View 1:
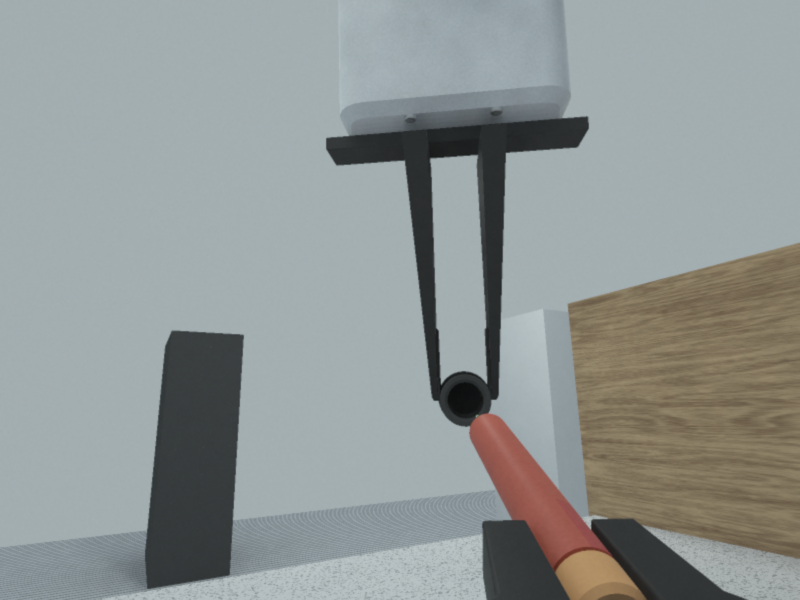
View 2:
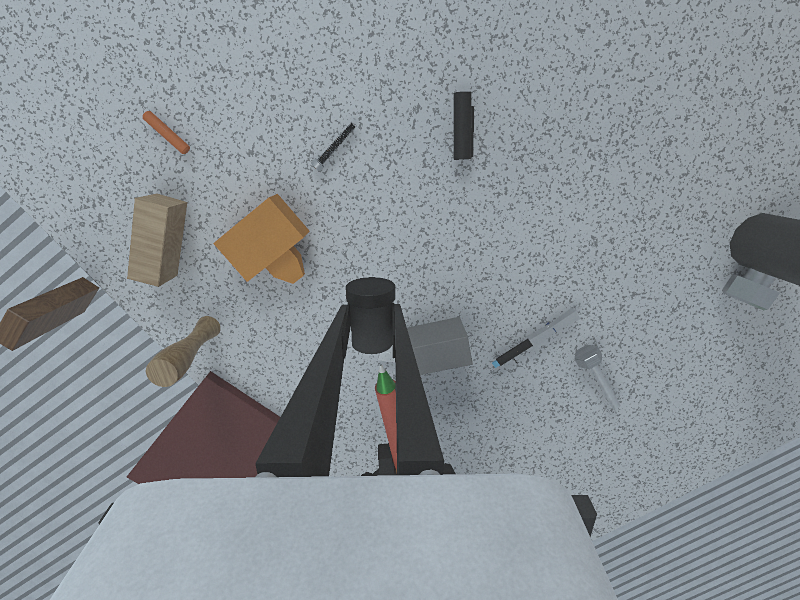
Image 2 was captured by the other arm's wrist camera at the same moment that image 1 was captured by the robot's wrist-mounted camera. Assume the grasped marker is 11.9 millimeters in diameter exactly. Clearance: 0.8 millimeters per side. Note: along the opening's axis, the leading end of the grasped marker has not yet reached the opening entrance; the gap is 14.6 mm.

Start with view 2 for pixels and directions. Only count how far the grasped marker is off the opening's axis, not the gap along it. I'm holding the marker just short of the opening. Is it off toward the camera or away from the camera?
It's off away from the camera.
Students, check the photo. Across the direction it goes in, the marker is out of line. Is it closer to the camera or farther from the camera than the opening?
Farther
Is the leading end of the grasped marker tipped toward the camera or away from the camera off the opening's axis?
Toward
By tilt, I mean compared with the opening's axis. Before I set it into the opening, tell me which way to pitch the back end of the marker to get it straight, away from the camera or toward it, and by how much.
Toward the camera by 13°
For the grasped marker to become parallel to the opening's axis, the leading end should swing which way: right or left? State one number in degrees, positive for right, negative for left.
+9
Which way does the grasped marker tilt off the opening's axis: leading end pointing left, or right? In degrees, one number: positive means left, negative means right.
+9
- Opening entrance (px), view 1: (465, 400)
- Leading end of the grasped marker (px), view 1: (477, 416)
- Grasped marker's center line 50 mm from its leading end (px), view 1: (519, 481)
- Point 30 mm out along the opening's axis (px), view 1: (467, 405)
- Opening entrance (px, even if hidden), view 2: (372, 344)
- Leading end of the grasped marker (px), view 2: (380, 364)
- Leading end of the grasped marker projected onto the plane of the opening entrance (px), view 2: (380, 339)
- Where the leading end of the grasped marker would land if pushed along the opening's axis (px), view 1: (476, 413)
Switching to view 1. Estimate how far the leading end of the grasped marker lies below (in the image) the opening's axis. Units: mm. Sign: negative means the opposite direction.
+5
